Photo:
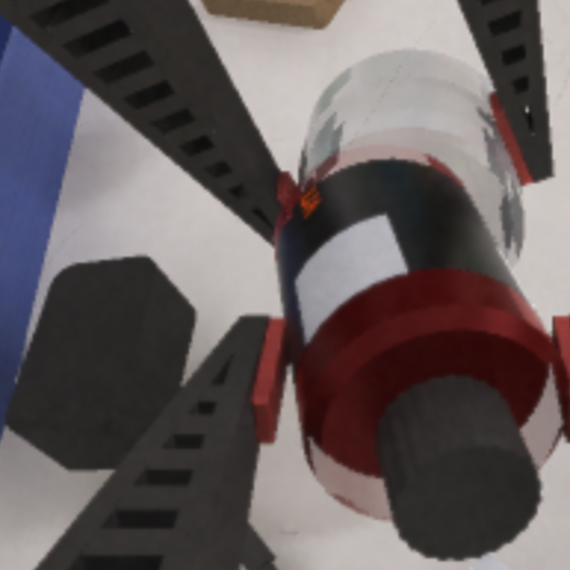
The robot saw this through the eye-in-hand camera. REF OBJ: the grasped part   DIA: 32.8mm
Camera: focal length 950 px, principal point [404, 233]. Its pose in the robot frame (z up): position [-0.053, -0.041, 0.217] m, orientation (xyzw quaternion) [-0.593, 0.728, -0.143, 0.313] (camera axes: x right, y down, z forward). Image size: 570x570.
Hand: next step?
Swing the grasped part's rear end 11° to the left and 3° further from the camera, pivoting on its leading end. Move the grasped part 0.0060 m to the right and 0.0067 m further from the camera. Then guide it straight in.

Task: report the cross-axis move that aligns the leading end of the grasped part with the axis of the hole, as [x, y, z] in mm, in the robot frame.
[-3.0, -3.4, -7.8]

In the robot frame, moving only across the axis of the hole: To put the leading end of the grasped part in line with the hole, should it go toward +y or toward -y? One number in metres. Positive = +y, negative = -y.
-0.0034

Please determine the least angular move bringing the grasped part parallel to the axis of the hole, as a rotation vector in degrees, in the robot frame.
[-4, 1, -11]

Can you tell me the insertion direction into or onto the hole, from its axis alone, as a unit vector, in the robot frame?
[0.93, 0.00, -0.36]
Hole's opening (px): [410, 231]
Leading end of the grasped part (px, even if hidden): [374, 233]
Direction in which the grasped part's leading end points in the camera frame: [-0.19, -0.47, 0.86]
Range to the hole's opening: 16.8 cm
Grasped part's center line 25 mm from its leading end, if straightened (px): [367, 324]
